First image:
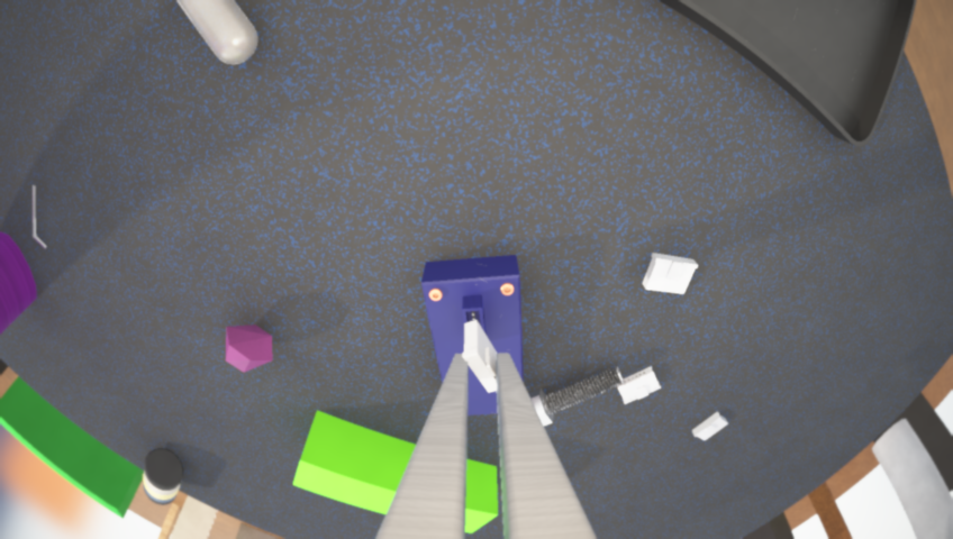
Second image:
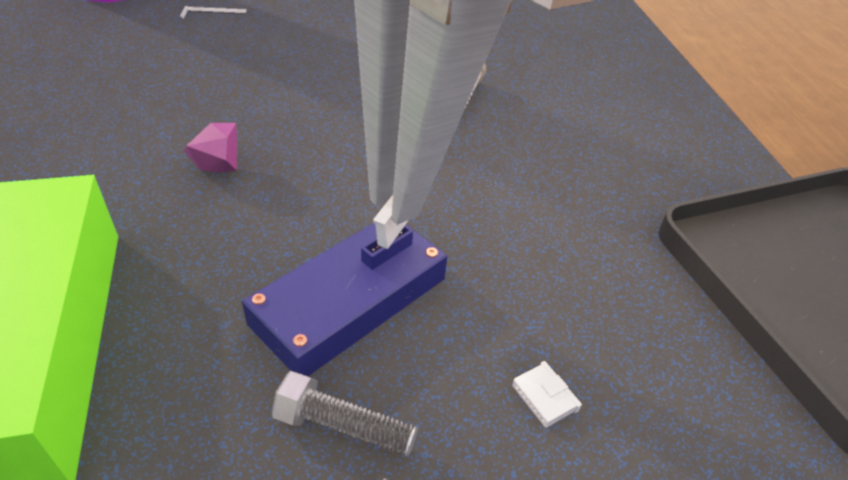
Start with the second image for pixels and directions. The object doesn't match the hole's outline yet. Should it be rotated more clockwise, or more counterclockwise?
It should be rotated more clockwise.
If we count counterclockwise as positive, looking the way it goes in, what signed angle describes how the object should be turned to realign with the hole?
-18°
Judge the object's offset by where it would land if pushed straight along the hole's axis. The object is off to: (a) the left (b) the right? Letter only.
b
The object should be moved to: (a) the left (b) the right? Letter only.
a
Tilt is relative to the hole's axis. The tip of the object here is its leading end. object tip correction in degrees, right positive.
-5
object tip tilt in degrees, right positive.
5
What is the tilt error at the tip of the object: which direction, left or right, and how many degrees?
Right, 5°
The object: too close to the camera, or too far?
Too close
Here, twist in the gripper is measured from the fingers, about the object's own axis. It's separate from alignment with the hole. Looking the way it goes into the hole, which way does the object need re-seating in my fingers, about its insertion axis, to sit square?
Clockwise
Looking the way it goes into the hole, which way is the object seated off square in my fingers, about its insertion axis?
Counterclockwise
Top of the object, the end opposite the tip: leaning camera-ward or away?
Camera-ward
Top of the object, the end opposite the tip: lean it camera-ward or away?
Away
